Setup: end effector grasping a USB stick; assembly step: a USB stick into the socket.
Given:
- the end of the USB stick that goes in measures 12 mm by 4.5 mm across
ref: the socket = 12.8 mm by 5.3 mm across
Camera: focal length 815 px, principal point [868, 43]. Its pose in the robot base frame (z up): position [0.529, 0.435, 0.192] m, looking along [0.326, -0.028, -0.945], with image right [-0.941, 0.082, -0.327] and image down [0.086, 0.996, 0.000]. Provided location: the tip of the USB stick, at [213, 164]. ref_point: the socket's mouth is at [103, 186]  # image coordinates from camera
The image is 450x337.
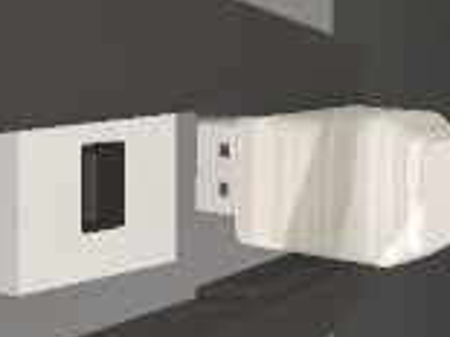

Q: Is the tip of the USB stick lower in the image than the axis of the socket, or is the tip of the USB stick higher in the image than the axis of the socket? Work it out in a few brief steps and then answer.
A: Tip at [213, 164], socket at [103, 186]
Gap along the axis ≈ 19.0 mm
Pushed straight in, it lands at [125, 158]
Its miss has a component of 30.7 px up in the image
Scale that way ≈ 7.17 px/mm
Offset = 30.7 / 7.17 = 4.3 mm
=> Higher
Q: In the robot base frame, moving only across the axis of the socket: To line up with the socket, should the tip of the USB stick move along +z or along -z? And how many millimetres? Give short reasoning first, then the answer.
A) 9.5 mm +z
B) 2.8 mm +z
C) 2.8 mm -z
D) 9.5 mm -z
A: Move down in the image ≈ 4.3 mm, along [0.08, 0.97, 0.24]
Move farther from the camera ≈ -1.8 mm, along [0.02, 0.24, -0.97]
z: 4.3 × 0.24 + -1.8 × -0.97 = 2.8 mm
=> B
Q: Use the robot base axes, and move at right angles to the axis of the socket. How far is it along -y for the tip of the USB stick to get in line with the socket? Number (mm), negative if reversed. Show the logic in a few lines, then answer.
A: Move down in the image ≈ 4.3 mm, along [0.08, 0.97, 0.24]
Move farther from the camera ≈ -1.8 mm, along [0.02, 0.24, -0.97]
y: 4.3 × 0.97 + -1.8 × 0.24 = 3.7 mm
=> -3.7
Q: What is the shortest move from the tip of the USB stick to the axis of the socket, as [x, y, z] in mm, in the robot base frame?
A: [0.3, 3.7, 2.7]
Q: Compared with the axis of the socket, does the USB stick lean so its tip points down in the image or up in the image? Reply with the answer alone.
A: Up
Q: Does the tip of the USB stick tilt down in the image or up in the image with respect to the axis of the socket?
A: Up
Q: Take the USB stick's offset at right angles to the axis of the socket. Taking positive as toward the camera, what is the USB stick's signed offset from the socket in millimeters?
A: -1.8 mm
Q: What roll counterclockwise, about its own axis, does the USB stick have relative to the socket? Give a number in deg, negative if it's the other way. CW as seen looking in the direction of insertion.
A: 0
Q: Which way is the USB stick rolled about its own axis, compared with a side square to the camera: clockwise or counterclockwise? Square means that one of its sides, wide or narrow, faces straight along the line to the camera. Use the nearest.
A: Counterclockwise
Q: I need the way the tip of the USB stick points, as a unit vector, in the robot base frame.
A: [0.99, -0.12, 0.00]
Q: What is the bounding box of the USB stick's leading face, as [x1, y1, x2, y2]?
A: [194, 120, 231, 210]
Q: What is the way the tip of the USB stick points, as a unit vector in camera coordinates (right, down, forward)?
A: [-0.94, -0.03, 0.33]
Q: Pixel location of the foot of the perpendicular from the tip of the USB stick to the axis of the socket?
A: [191, 194]
